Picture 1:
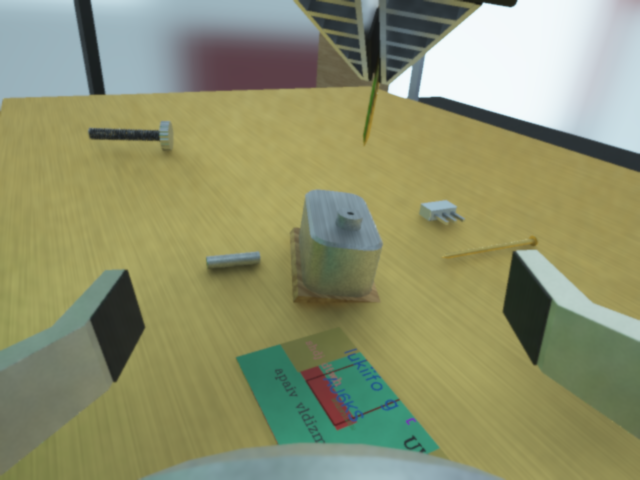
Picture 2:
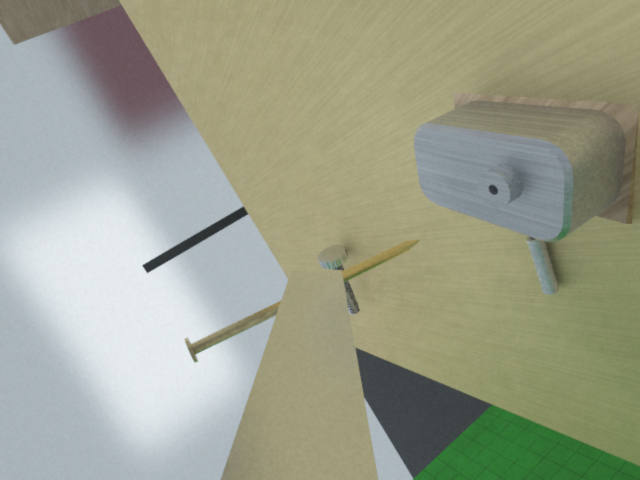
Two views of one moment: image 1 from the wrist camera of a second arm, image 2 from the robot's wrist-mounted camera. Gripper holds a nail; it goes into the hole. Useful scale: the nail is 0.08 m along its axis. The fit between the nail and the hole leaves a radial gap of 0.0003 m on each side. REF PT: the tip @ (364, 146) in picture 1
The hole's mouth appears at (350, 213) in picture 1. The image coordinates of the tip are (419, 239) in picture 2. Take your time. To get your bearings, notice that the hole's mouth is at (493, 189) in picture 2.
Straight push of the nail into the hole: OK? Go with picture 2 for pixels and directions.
No. Tilt the nail's tail end 4° down in the image and 5° towards the camera, pivoting on its tip. Move the nail 0.0019 m up in the image and 0.0012 m away from the camera. Then push it straight in.
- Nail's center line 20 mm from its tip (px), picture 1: (371, 106)
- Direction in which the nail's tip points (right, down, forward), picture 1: [-0.15, 0.92, 0.36]
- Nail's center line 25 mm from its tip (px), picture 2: (355, 270)
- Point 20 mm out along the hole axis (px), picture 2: (454, 212)
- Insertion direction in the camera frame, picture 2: [0.82, -0.44, 0.36]
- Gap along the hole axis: 0.0391 m
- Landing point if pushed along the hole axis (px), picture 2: (498, 193)
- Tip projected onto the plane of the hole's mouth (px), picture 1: (349, 214)

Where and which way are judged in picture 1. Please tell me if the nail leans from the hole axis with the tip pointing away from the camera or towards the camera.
Towards

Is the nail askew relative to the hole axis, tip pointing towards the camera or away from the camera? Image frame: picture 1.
Towards
